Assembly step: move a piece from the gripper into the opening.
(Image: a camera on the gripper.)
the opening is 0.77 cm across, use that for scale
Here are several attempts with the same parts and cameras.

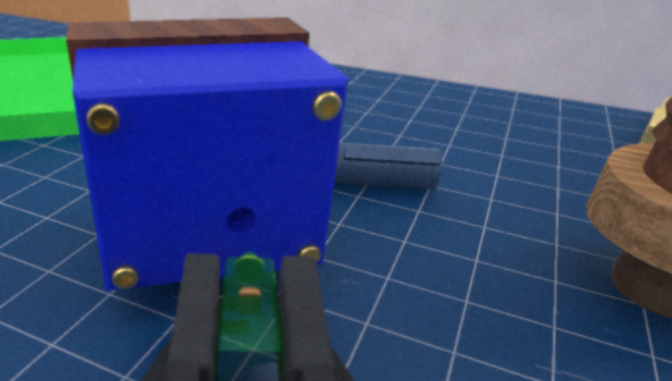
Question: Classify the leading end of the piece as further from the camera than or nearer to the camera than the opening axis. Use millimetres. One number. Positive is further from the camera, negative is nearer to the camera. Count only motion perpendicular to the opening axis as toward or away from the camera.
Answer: 5.2
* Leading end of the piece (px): (249, 258)

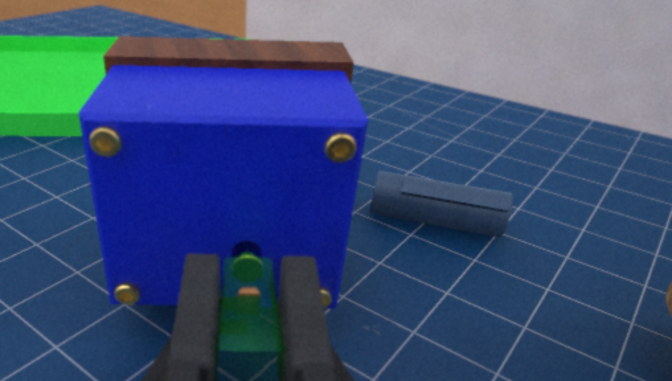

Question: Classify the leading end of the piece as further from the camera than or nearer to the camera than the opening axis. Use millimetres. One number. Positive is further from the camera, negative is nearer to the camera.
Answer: 1.3
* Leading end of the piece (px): (247, 258)

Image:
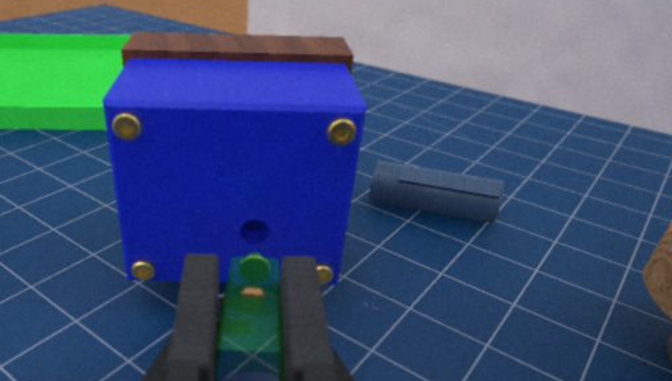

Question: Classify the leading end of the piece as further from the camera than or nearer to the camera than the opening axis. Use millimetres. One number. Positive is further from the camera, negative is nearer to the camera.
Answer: 0.0
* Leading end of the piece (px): (255, 258)

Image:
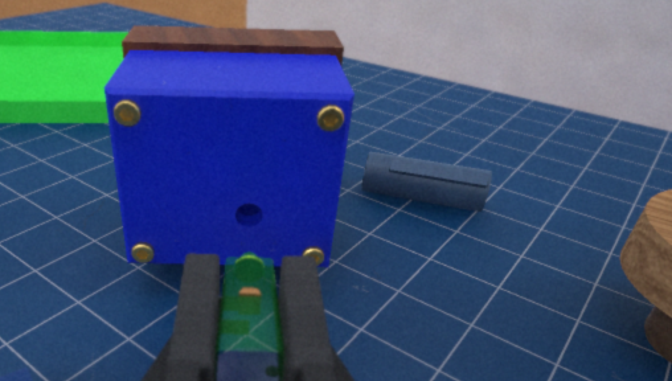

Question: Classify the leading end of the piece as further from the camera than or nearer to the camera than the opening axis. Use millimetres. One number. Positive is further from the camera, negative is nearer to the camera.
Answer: 0.0
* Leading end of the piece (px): (249, 258)

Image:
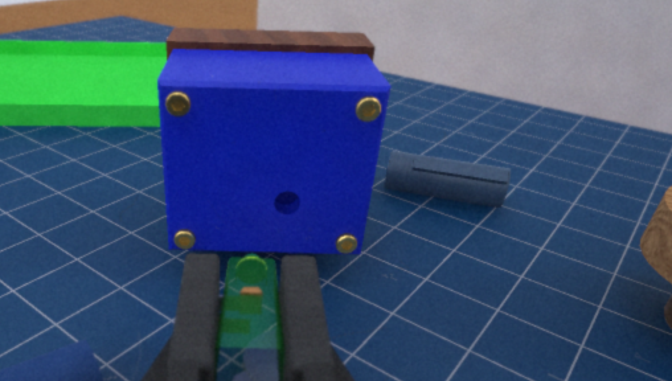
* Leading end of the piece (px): (251, 260)

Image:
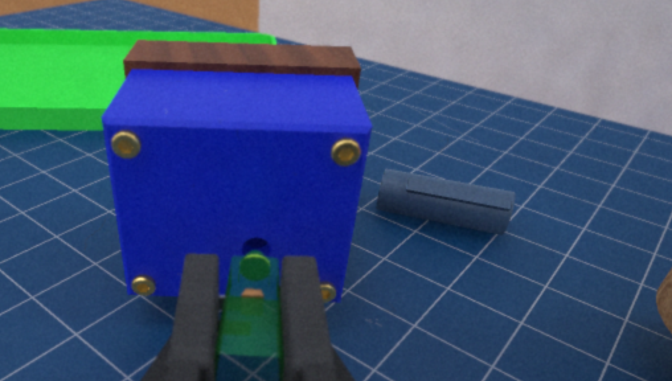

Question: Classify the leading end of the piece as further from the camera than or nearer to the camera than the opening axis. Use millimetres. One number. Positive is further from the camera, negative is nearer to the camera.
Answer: -3.2
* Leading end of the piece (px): (255, 256)

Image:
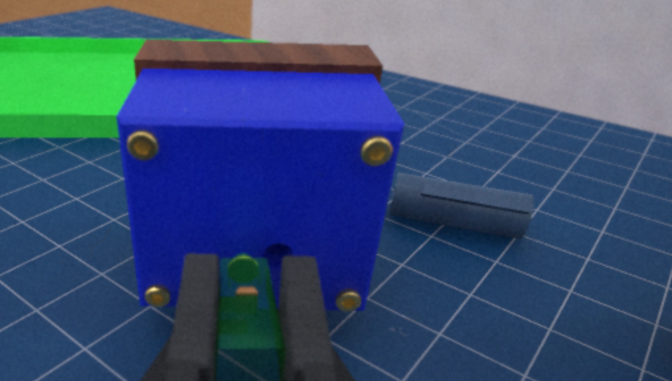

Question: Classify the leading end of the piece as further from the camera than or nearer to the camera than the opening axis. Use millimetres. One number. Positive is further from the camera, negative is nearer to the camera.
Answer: 0.4
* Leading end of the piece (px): (242, 259)

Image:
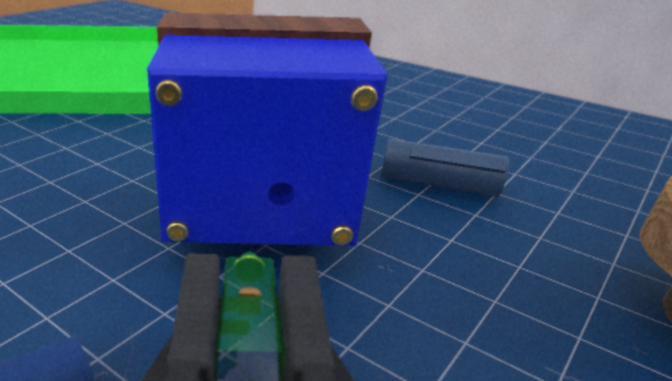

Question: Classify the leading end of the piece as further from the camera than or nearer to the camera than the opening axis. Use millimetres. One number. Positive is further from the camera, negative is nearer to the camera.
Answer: 1.7
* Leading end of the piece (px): (249, 258)
